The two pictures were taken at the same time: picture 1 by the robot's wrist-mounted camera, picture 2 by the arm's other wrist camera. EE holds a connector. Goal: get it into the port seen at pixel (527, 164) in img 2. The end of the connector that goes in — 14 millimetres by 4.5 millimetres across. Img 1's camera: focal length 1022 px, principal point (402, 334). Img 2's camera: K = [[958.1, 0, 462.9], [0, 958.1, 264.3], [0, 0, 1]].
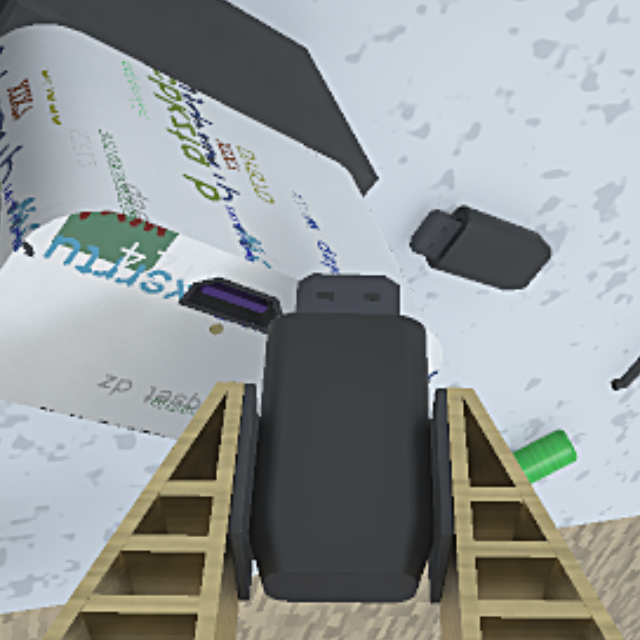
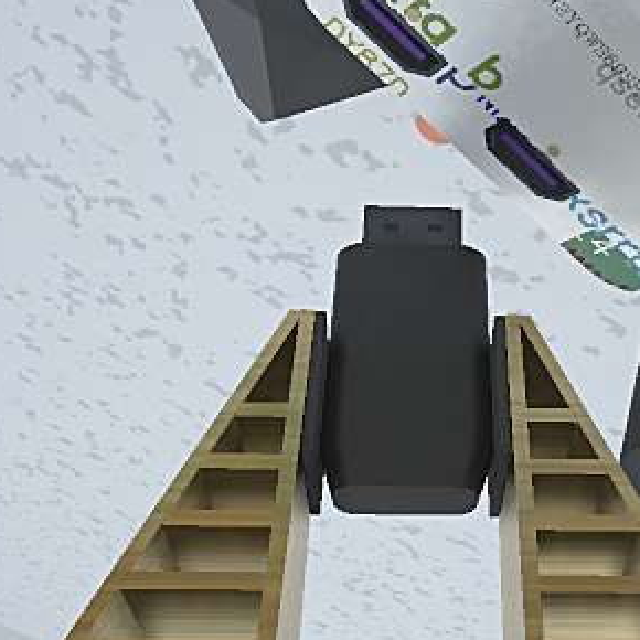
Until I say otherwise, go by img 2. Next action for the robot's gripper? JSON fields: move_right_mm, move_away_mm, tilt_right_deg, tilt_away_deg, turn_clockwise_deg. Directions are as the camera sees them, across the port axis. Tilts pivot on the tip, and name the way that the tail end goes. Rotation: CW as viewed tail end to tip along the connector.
{"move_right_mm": 11.9, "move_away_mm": -10.9, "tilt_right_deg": -18, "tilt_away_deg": 7, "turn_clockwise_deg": 39}
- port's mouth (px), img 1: (236, 303)
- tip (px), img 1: (348, 284)
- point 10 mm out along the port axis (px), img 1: (254, 352)
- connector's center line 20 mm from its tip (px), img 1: (345, 401)
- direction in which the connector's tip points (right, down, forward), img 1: [-0.01, -0.76, 0.65]
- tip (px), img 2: (413, 216)
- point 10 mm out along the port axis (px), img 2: (507, 213)
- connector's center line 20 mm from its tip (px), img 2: (410, 325)
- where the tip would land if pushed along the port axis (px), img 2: (433, 175)
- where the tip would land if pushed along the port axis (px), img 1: (329, 243)
